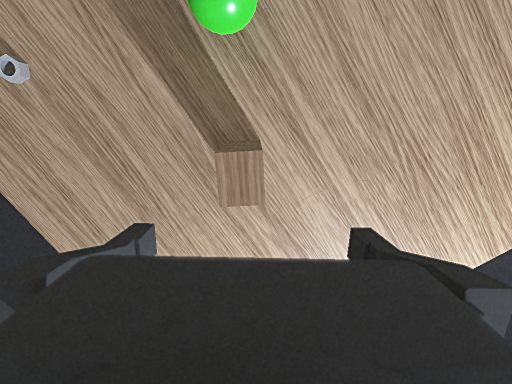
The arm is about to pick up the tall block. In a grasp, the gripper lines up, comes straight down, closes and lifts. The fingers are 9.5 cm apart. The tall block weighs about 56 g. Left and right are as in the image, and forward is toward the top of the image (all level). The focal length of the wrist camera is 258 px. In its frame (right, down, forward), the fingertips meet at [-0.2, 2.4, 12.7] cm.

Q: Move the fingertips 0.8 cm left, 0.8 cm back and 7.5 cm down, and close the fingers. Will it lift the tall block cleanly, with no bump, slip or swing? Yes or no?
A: No

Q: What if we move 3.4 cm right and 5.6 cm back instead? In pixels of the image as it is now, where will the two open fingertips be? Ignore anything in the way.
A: [228, 331] and [400, 334]

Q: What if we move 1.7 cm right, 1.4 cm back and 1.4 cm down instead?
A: [197, 249] and [366, 252]
